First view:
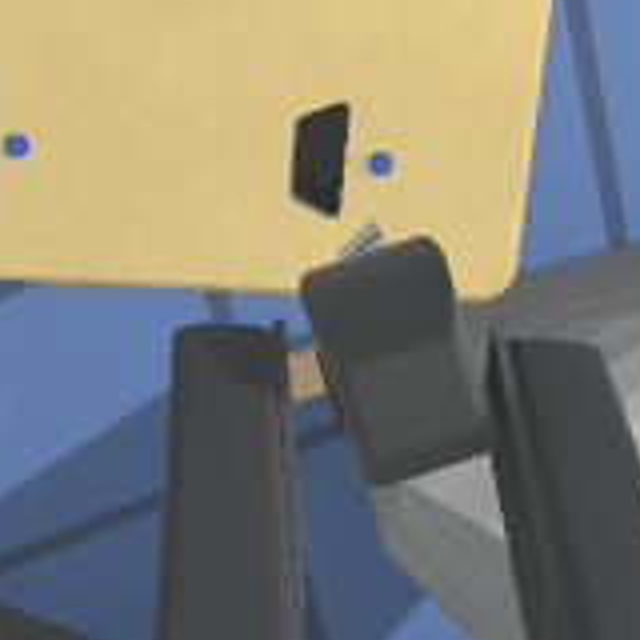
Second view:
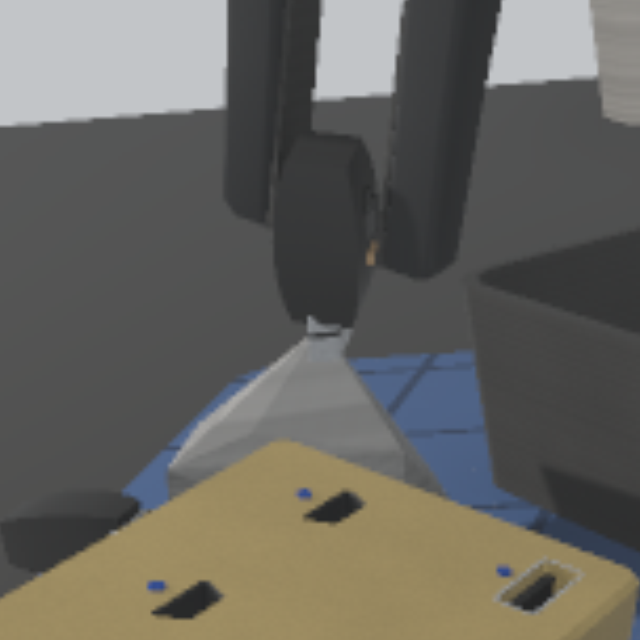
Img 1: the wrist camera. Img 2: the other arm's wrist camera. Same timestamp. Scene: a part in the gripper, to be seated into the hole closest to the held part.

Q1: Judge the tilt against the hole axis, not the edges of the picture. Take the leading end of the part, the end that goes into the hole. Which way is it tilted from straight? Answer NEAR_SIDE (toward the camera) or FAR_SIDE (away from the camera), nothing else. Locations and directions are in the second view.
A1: FAR_SIDE
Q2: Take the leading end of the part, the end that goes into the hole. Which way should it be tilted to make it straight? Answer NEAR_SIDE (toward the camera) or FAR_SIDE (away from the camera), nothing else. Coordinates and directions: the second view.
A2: NEAR_SIDE
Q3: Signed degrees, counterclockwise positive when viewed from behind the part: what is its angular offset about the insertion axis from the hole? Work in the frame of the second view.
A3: +21
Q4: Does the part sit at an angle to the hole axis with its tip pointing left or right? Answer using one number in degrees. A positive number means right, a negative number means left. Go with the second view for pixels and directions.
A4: +6
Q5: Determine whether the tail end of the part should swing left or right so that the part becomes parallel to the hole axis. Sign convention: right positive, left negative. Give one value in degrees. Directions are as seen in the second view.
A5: +6
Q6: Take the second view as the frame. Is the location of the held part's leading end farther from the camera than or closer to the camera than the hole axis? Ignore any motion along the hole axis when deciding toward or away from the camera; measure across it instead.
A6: Farther
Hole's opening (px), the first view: [318, 160]
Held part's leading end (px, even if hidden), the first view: [371, 284]
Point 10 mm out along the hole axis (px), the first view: [325, 213]
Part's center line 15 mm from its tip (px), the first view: [397, 355]
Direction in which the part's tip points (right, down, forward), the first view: [-0.08, -0.34, 0.94]
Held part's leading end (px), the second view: [331, 345]
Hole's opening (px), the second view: [337, 508]
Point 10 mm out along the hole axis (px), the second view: [343, 436]
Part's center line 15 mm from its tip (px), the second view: [327, 232]
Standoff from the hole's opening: 21.3 mm
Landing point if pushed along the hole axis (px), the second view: [320, 501]
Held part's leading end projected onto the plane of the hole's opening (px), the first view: [352, 163]
